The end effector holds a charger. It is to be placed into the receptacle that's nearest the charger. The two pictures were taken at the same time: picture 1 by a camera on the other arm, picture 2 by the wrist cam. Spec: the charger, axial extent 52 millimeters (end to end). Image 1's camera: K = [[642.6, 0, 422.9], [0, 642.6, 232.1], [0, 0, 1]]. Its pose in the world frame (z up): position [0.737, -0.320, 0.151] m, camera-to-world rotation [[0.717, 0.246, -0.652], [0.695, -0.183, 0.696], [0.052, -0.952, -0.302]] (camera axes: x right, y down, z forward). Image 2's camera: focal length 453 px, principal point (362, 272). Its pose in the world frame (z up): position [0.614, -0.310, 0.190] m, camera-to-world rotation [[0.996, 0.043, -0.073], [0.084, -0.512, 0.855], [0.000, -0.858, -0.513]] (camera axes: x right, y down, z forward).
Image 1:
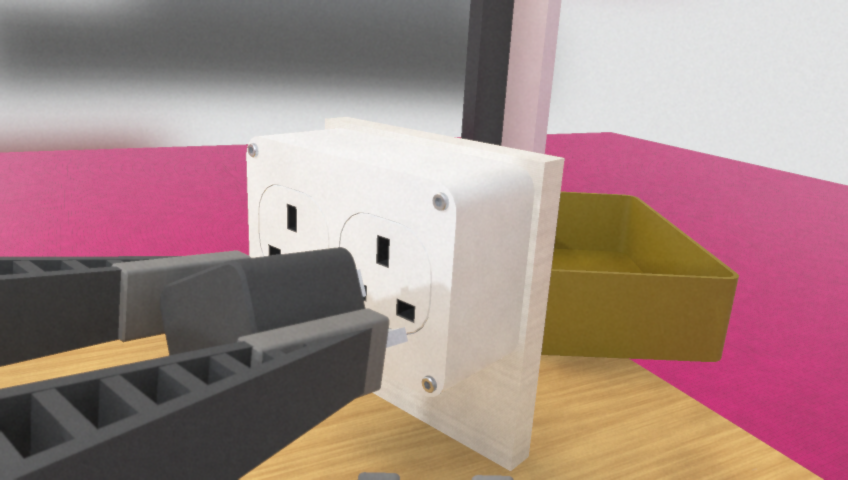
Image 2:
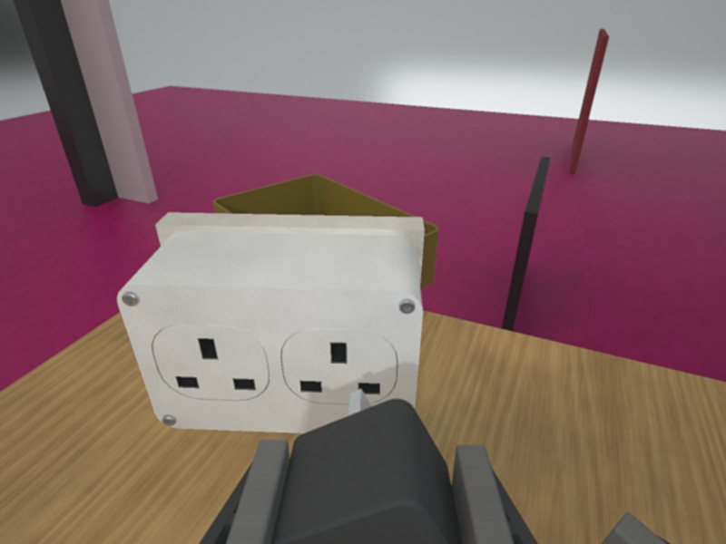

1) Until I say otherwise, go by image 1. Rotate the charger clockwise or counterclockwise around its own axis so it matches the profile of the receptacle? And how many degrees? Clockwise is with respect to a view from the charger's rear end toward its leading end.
Clockwise, 27.5 degrees

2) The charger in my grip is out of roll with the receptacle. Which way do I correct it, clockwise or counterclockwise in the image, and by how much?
Clockwise, by 27.5°.

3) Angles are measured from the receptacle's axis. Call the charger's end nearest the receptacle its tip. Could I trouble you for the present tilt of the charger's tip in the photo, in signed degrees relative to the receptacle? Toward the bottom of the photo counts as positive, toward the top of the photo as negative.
+5.7°

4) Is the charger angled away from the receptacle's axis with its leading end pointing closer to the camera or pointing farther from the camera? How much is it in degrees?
Farther, 4.9 degrees

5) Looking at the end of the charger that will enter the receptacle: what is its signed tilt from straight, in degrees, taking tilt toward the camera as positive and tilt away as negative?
-4.9°

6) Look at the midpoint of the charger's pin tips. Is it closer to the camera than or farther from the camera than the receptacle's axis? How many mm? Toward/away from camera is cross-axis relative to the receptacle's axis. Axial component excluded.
Closer, 9.4 mm
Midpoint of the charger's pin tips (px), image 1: (365, 308)
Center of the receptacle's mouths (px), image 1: (382, 273)
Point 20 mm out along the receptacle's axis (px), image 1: (334, 288)
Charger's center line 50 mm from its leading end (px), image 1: (213, 343)
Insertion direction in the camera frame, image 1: [0.67, -0.19, 0.72]
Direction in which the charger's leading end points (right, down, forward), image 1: [0.64, -0.07, 0.77]
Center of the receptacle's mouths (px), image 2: (339, 368)
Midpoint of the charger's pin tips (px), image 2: (371, 415)
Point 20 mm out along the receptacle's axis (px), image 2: (333, 411)
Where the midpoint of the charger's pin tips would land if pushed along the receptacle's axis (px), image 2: (373, 375)
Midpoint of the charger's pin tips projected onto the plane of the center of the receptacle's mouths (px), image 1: (409, 291)

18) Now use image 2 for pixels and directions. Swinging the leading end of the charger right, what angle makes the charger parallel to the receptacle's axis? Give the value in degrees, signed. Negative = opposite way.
0.8

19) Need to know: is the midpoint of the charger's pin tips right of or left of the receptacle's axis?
Right

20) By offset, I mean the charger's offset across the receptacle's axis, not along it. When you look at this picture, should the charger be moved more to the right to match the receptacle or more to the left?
left
